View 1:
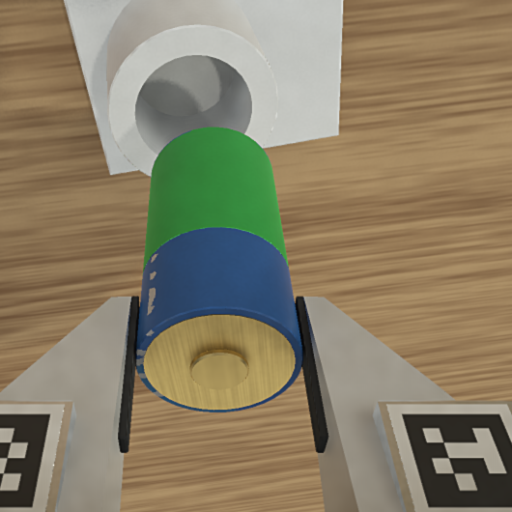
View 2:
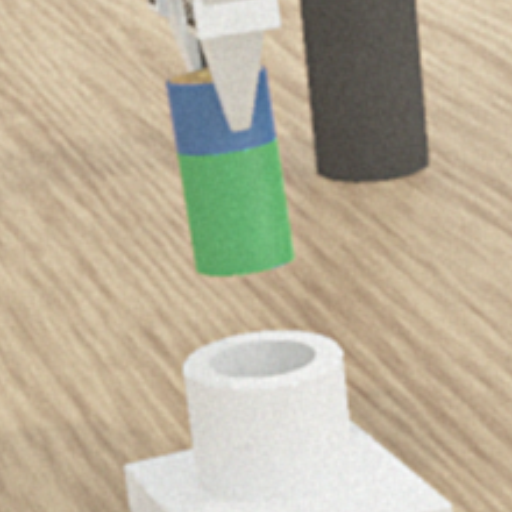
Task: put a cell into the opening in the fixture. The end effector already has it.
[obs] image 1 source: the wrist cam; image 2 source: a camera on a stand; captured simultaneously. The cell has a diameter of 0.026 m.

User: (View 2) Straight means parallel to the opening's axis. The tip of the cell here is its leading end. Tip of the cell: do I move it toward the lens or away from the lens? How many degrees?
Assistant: Away from the lens, 6°
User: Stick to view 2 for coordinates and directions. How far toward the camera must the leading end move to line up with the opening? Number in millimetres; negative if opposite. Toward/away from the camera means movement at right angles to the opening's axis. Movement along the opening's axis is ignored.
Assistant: -1
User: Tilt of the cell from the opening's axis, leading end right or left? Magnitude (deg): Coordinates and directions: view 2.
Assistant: 3° right
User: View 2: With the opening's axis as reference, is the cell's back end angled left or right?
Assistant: Left
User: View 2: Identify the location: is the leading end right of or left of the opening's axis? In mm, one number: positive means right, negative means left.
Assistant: -2
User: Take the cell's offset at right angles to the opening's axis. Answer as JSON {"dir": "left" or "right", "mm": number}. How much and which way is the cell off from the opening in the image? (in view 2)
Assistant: {"dir": "left", "mm": 2}
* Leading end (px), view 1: (211, 180)
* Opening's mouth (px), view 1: (194, 113)
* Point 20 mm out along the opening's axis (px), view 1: (203, 156)
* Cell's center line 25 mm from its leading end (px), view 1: (214, 258)
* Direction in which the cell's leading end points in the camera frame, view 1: [0.00, -0.70, 0.71]
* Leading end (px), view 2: (245, 264)
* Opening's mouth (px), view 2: (262, 358)
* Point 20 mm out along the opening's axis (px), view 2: (254, 287)
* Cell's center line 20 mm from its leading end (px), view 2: (233, 189)
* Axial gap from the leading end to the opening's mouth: 27 mm
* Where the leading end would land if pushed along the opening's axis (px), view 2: (256, 360)
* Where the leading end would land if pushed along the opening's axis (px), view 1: (197, 120)
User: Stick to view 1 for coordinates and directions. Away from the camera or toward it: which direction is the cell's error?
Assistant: Away from the camera.
